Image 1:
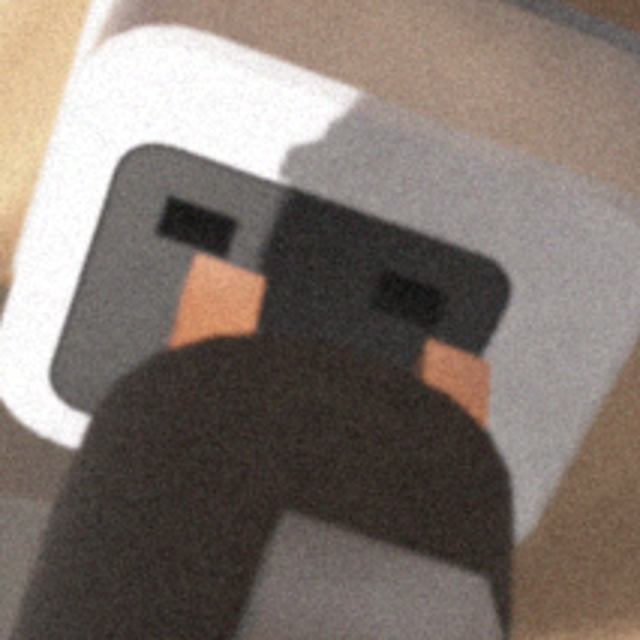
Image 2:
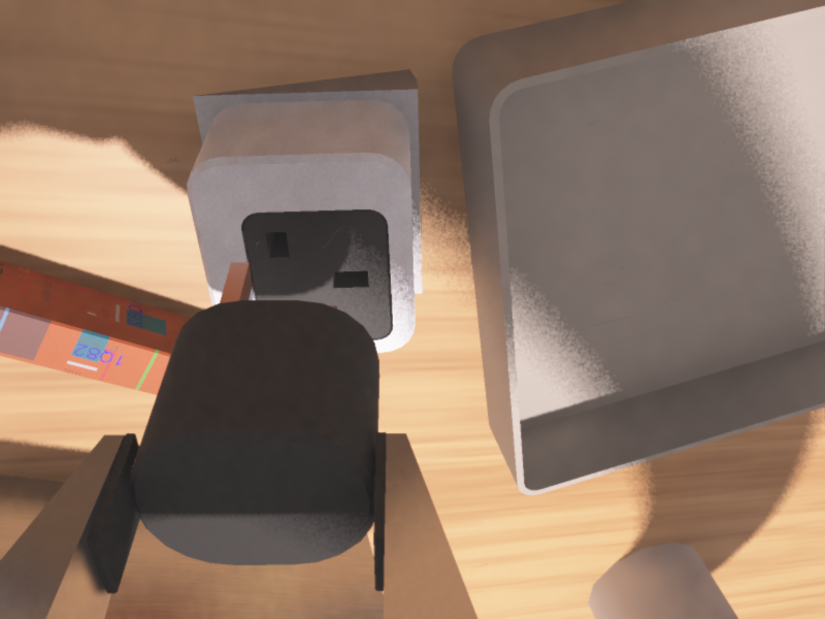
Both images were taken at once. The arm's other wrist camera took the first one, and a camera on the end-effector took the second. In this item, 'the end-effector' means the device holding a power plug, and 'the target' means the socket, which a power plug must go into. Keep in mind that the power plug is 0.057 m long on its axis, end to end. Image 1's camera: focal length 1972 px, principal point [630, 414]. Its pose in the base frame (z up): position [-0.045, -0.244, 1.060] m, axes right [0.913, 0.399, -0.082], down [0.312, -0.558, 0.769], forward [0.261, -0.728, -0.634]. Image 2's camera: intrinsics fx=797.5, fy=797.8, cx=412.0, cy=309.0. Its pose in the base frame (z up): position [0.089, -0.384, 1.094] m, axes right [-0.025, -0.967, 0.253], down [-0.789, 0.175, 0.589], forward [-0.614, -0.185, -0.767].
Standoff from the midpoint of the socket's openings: 16.0 mm
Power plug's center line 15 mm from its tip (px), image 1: [284, 501]
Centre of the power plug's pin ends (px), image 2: [288, 311]
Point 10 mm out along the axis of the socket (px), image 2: [317, 304]
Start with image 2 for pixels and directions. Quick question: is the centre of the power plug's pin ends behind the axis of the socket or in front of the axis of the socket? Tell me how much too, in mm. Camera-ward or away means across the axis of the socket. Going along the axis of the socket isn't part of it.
In front, 1.4 mm
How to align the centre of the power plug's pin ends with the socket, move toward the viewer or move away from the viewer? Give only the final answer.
Away
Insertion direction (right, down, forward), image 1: [-0.02, -0.61, 0.79]
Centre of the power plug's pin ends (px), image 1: [303, 397]
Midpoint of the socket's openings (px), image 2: [320, 280]
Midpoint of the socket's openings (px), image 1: [276, 336]
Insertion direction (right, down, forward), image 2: [-0.02, -0.61, 0.79]
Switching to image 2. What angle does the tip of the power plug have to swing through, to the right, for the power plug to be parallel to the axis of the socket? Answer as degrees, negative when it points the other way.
0
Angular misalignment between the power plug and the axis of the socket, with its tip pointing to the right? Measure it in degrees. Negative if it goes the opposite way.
0
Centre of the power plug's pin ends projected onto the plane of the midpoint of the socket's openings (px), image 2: [295, 271]
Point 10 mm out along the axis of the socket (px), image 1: [263, 396]
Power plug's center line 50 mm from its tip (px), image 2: [259, 477]
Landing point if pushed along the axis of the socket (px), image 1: [322, 300]
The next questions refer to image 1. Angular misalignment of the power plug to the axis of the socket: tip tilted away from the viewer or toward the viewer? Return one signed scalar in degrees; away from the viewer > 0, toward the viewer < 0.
0
